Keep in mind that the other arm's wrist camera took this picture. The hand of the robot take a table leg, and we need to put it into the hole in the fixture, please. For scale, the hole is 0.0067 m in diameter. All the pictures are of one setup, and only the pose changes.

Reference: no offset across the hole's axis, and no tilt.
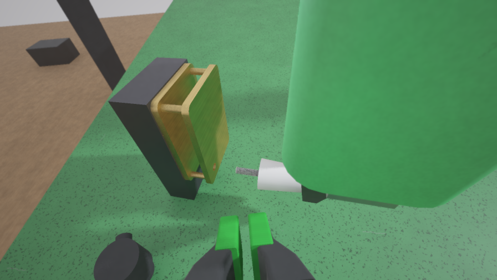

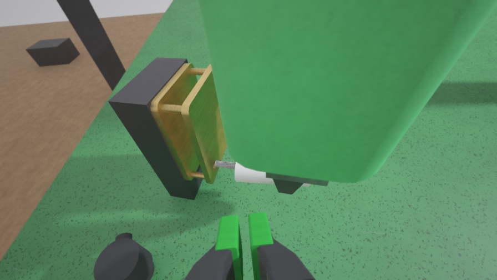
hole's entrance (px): (214, 166)
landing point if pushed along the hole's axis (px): (215, 163)

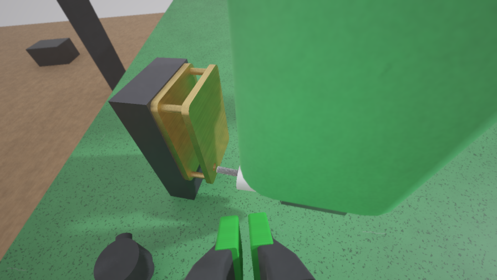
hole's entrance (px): (214, 166)
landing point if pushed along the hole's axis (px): (213, 168)

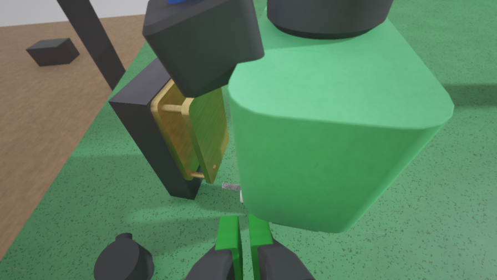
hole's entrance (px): (214, 166)
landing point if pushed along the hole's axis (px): (219, 184)

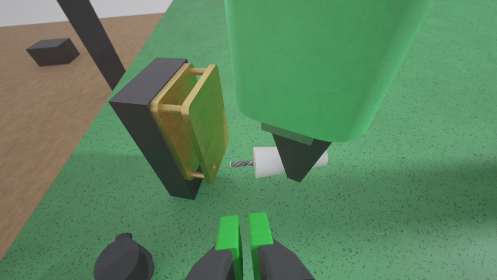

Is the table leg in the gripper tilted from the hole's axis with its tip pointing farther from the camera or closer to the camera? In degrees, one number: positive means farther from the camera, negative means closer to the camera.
-10
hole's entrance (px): (214, 166)
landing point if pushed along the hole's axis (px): (213, 162)

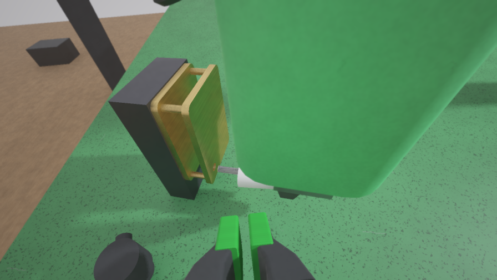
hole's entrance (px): (214, 166)
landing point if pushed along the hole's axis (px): (215, 168)

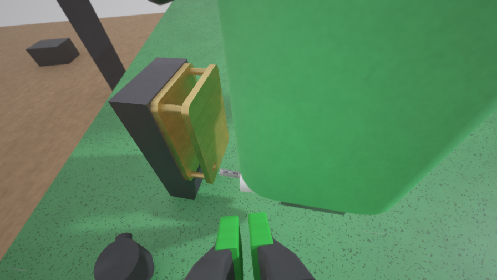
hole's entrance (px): (214, 166)
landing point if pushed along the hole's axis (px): (213, 170)

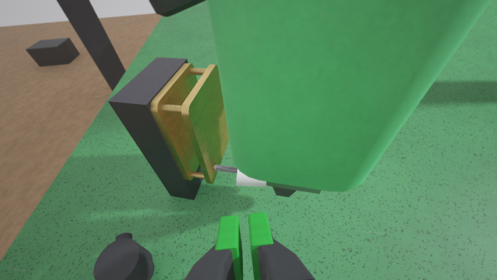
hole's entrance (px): (214, 166)
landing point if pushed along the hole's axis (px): (214, 167)
